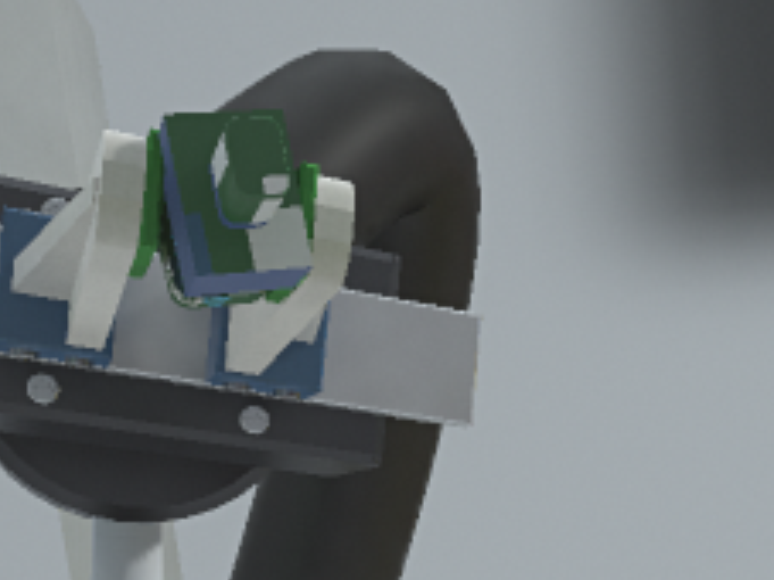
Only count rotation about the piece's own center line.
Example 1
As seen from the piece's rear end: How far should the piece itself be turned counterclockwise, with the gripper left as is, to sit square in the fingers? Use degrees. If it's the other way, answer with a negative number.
16
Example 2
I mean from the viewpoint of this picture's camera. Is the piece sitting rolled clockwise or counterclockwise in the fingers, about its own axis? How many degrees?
counterclockwise, 16°
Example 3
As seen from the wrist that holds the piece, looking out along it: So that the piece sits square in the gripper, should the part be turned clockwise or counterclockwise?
counterclockwise
